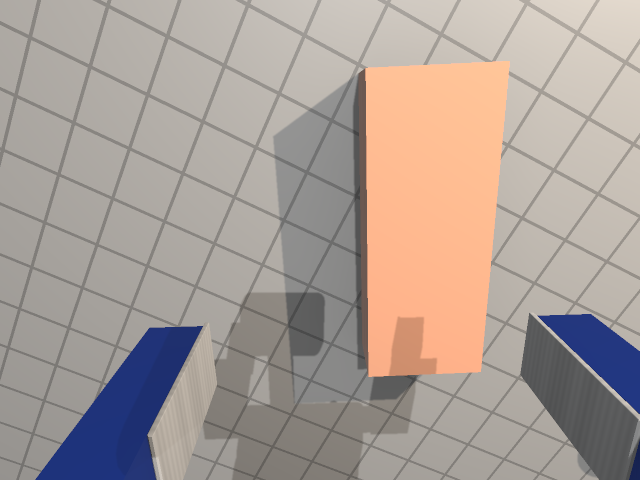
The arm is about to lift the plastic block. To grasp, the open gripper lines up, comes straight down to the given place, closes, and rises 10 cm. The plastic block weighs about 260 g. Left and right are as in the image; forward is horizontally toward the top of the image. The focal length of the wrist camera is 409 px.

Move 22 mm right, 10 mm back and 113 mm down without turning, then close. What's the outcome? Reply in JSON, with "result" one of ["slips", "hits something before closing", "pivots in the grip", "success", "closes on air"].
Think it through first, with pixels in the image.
Open fingertips: (312, 240) and (455, 235)
Their height above the table: 22 mm
Way in: a finger hits the plastic block at (464, 225).
Answer: {"result": "hits something before closing"}
